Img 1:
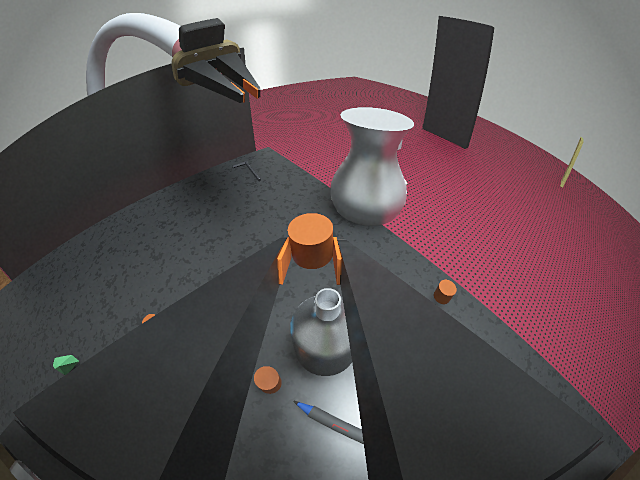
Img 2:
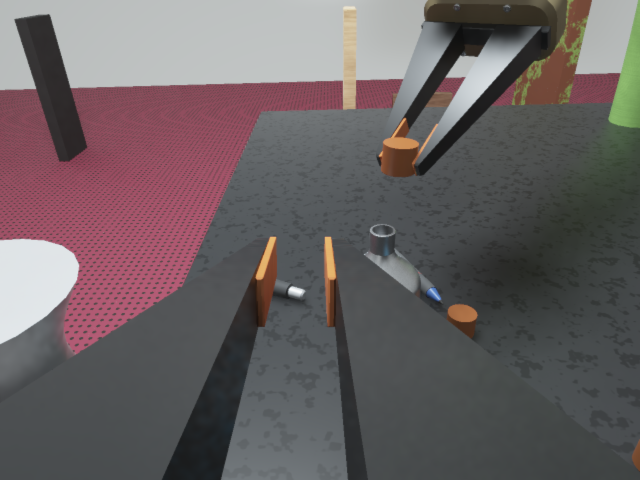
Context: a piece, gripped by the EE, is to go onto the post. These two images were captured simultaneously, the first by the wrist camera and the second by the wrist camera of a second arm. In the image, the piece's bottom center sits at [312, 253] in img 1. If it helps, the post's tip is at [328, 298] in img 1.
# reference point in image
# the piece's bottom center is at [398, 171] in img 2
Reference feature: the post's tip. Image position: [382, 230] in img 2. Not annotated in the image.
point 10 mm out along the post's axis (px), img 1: [328, 290]
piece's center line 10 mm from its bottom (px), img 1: [311, 239]
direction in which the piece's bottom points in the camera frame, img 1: [0.04, 0.69, 0.72]
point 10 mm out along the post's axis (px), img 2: [383, 216]
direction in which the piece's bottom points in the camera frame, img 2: [-0.01, 0.86, 0.51]
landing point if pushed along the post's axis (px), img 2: [394, 233]
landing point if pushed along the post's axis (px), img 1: [314, 298]
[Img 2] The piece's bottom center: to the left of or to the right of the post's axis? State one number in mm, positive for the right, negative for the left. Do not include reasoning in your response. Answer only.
7.7
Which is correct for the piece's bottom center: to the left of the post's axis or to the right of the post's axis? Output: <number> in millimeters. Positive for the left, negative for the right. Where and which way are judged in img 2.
-7.7
